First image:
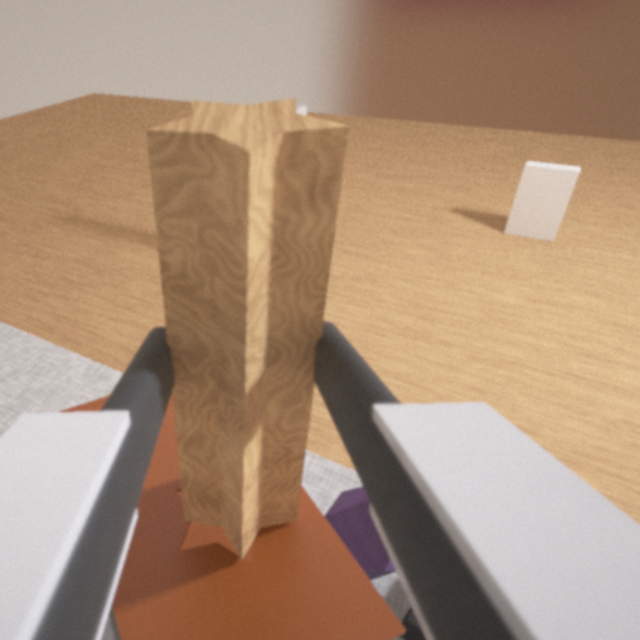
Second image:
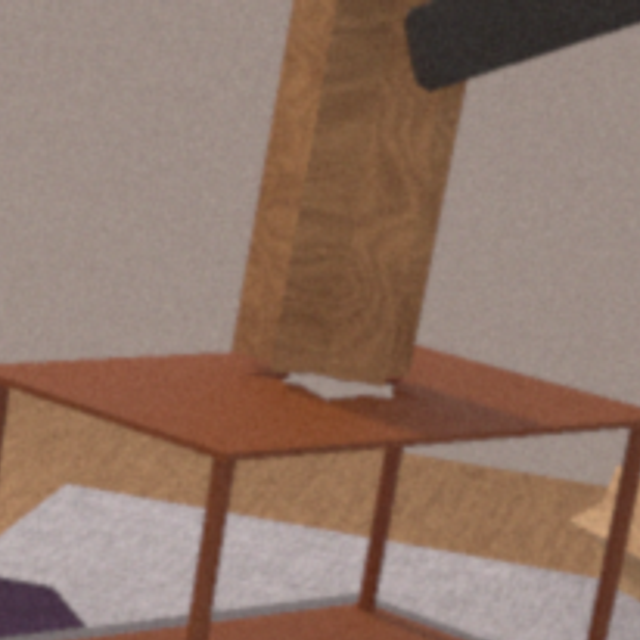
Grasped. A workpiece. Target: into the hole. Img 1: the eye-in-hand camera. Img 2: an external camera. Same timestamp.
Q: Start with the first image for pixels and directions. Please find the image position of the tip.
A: (240, 504)
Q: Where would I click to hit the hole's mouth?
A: (224, 512)
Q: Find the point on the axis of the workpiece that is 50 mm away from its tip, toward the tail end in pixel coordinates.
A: (241, 418)
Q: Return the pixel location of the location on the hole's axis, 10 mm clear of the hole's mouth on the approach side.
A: (223, 496)
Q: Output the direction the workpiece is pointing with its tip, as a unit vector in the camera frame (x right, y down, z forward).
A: [0.02, 0.81, 0.59]
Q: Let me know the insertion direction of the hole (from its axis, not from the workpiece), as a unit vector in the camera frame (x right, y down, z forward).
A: [0.04, 0.83, 0.56]
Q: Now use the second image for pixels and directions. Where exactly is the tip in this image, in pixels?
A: (321, 367)
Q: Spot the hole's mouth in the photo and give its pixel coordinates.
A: (338, 382)
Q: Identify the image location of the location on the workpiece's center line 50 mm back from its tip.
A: (361, 157)
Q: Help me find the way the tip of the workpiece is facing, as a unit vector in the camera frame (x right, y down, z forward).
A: [-0.12, 0.94, 0.31]
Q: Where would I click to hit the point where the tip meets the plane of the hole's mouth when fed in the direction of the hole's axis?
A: (320, 375)
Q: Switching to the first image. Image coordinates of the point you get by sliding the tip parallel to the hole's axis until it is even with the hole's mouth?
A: (240, 507)
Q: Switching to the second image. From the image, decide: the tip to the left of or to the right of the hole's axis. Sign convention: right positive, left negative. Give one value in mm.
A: -4.6
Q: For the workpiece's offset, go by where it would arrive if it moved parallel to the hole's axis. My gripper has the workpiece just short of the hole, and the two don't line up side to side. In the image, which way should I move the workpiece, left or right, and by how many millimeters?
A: Right, 4.6 mm
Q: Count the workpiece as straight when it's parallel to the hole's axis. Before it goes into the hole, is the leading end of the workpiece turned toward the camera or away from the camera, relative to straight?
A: toward
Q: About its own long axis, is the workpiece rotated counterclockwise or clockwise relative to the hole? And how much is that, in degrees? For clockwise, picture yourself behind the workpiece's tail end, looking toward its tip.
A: clockwise, 25 degrees
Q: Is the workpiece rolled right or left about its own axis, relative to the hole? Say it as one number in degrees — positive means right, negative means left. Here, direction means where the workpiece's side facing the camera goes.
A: -25
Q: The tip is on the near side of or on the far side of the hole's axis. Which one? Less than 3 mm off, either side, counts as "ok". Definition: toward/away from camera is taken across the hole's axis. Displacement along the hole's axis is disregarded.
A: far side
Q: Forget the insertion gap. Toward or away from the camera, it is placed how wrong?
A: Too far away from the camera
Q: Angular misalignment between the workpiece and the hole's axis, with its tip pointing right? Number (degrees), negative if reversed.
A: -1
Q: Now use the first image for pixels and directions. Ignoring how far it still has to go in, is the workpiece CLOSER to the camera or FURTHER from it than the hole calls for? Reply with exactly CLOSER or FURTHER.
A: FURTHER
